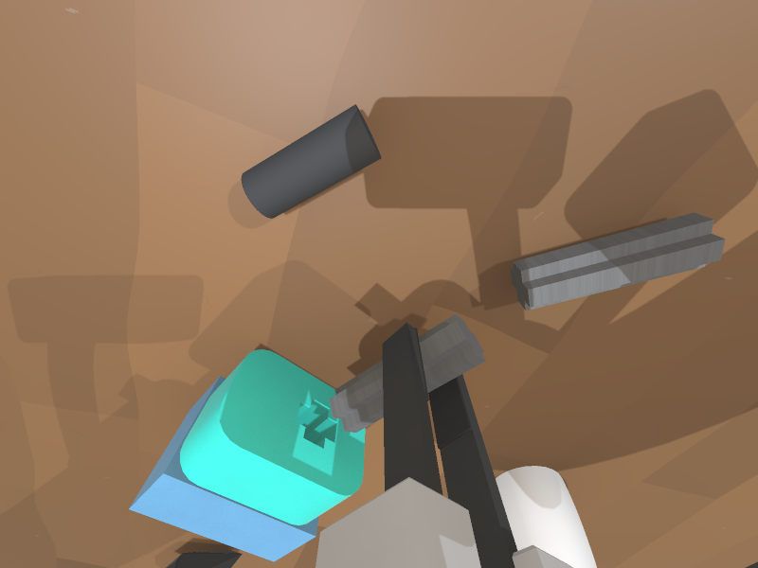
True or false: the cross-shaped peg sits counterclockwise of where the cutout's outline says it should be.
True.
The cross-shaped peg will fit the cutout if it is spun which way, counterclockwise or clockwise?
clockwise
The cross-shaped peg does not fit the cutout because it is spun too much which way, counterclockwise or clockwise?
counterclockwise
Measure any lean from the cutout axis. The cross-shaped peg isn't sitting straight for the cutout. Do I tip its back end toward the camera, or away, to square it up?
Toward
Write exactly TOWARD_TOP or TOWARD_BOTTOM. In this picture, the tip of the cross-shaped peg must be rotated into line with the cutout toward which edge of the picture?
TOWARD_BOTTOM
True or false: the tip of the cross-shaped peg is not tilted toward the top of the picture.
False
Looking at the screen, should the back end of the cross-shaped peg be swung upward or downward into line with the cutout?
upward
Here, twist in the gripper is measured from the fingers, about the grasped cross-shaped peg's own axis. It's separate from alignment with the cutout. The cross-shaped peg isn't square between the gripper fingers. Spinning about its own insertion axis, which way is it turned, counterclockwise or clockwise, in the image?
counterclockwise
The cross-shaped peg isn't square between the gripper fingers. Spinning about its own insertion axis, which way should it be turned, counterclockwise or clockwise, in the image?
clockwise
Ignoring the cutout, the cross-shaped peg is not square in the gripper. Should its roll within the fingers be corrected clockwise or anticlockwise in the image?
Clockwise
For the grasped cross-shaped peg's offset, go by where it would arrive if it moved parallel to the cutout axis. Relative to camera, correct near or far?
Near
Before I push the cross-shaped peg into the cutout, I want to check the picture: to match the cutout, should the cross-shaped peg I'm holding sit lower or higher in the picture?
higher
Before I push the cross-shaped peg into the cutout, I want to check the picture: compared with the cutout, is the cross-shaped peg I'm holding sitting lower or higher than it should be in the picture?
lower
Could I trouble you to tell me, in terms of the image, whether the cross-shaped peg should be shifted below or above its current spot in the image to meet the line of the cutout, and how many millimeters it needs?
Above, 3.1 mm
